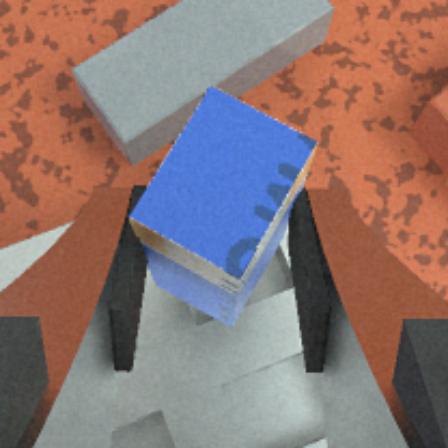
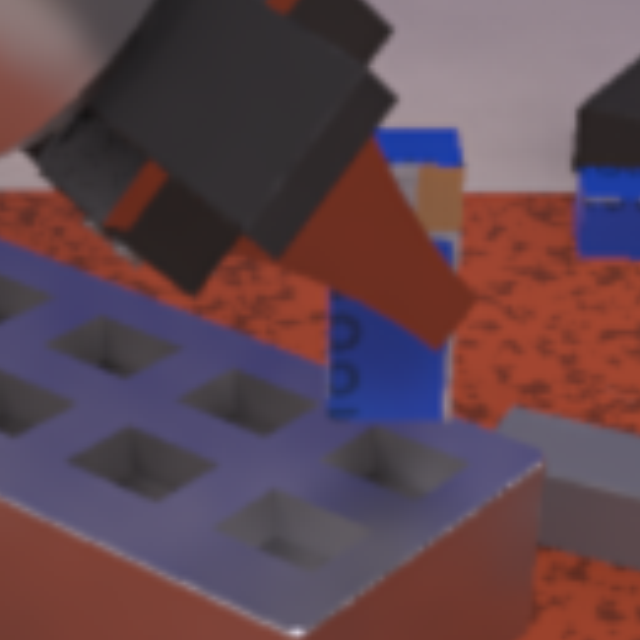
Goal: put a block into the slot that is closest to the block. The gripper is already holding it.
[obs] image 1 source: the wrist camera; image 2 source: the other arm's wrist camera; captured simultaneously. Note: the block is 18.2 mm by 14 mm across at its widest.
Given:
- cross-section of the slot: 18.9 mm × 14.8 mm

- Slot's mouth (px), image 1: [231, 267]
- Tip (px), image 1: [221, 258]
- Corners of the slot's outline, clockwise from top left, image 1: [166, 248], [265, 210], [297, 286], [197, 326]
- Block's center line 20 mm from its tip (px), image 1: [222, 225]
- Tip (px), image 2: [387, 398]
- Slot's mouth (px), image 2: [395, 461]
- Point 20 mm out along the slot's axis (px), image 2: [400, 343]
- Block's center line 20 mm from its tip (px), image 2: [391, 274]
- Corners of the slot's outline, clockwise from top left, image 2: [318, 460], [374, 424], [471, 463], [416, 501]
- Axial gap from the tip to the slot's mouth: 10.3 mm
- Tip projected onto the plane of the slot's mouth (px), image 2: [384, 457]
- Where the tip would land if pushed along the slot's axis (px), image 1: [221, 271]

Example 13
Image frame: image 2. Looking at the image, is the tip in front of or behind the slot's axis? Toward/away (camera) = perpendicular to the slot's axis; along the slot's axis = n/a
Behind

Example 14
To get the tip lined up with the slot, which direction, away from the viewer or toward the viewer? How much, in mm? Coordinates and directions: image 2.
1.2 mm toward

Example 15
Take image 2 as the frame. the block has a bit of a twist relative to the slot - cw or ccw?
ccw

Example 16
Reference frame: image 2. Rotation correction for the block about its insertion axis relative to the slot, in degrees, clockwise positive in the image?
+38

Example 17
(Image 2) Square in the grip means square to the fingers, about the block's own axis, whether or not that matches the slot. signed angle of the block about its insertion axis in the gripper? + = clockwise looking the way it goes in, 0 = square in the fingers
+29°

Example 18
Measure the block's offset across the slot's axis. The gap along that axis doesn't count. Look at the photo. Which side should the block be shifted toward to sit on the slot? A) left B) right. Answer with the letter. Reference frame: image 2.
B

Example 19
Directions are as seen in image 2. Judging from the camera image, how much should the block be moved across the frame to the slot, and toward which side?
1.6 mm toward the right
